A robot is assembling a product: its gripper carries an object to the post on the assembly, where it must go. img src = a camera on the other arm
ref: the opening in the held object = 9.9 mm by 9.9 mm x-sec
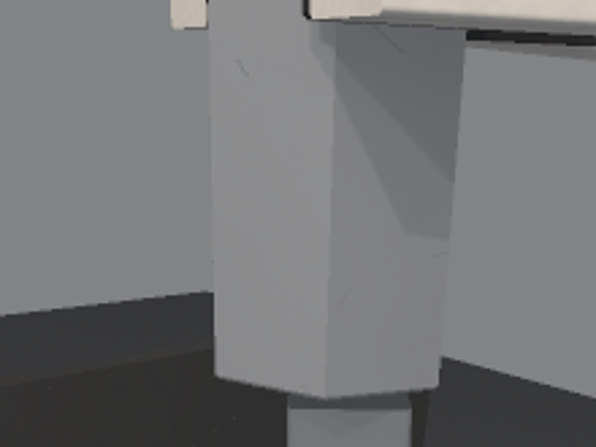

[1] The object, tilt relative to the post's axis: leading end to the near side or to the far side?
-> Near side

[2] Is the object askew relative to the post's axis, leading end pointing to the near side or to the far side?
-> Near side

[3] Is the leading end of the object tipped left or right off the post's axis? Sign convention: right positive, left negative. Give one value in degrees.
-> -1
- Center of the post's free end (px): (347, 391)
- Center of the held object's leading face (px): (329, 369)
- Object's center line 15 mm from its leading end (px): (335, 162)
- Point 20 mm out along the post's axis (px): (351, 114)
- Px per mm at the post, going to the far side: 3.6
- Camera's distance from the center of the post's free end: 8.1 cm
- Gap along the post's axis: 1.8 mm
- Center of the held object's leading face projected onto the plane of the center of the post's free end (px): (329, 391)
